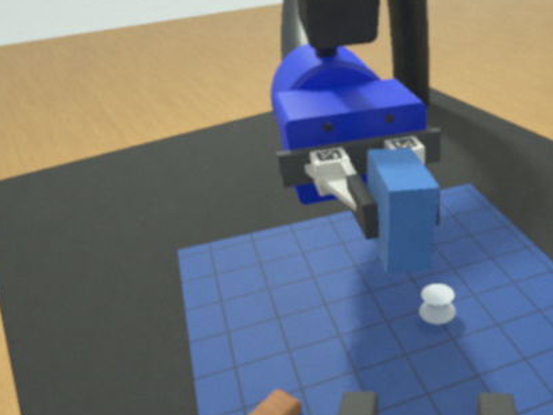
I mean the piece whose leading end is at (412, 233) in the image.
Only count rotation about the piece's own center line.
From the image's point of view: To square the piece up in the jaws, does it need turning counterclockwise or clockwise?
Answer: counterclockwise
